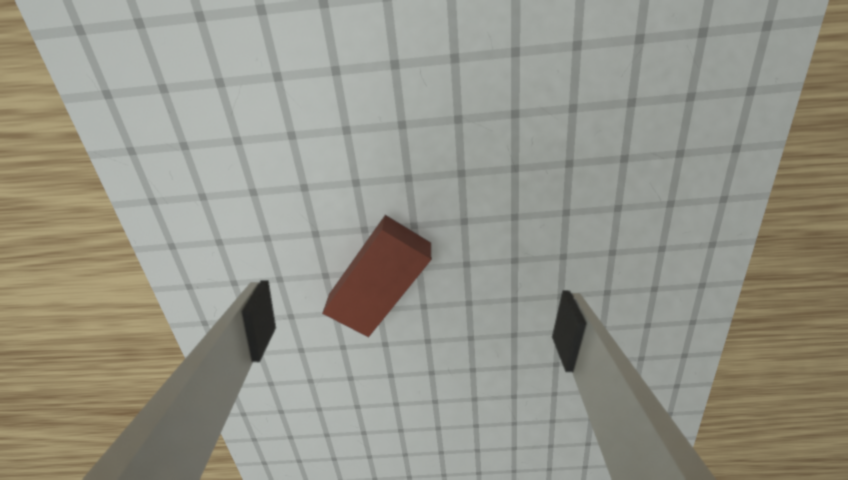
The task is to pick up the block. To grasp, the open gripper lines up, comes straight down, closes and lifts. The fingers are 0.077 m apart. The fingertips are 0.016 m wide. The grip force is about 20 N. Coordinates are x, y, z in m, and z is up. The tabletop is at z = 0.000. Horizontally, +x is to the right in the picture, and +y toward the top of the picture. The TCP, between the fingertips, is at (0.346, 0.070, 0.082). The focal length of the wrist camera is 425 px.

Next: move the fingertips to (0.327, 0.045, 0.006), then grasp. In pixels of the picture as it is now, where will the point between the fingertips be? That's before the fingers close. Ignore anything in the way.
(376, 252)

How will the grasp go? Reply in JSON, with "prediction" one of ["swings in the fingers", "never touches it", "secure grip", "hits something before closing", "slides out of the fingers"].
{"prediction": "secure grip"}

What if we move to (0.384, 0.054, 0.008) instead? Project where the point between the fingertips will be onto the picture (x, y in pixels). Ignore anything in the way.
(503, 236)

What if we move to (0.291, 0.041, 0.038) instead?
(279, 299)

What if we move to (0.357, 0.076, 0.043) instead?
(447, 227)

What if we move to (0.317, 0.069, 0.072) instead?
(316, 291)
